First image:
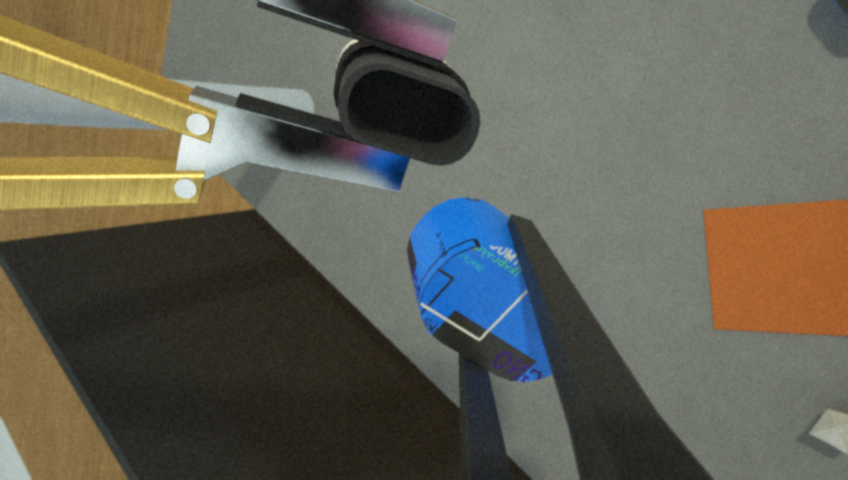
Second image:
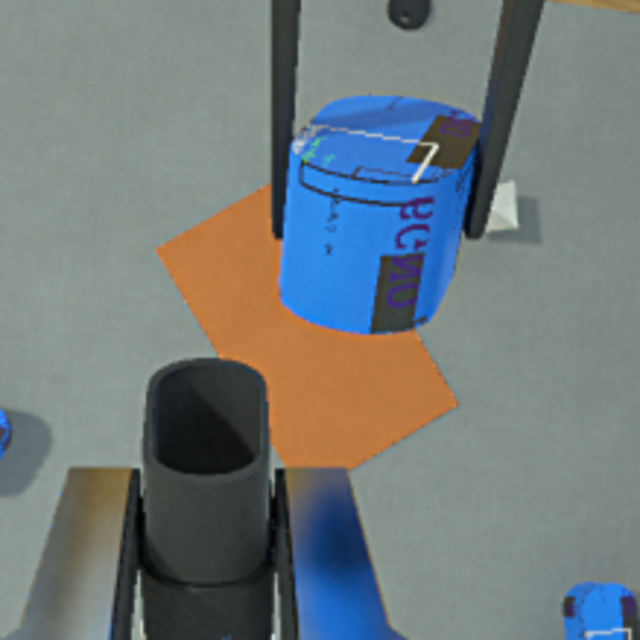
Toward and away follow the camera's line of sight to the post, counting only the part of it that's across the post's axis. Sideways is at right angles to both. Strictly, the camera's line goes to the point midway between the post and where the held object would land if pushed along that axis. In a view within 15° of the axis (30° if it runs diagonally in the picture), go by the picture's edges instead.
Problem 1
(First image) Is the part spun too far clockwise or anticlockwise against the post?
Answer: clockwise
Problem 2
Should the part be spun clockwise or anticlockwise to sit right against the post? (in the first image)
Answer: anticlockwise
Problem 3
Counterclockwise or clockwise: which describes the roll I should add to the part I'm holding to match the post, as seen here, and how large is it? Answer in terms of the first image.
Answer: Counterclockwise, 20°.
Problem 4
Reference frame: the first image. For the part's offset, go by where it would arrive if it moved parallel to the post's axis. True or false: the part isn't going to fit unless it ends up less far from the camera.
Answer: True
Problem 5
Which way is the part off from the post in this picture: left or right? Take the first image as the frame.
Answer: right
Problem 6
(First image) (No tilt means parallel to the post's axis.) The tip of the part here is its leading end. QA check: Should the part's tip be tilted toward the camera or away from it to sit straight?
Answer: The tip should be tilted 4° away from the camera.
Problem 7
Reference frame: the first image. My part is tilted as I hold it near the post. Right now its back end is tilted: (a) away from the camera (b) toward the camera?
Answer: a
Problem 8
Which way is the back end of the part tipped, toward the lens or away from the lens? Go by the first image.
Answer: Away from the lens
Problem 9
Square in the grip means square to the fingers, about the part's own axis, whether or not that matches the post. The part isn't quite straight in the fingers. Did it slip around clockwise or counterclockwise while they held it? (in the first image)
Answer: It slipped around clockwise, 20 degrees.
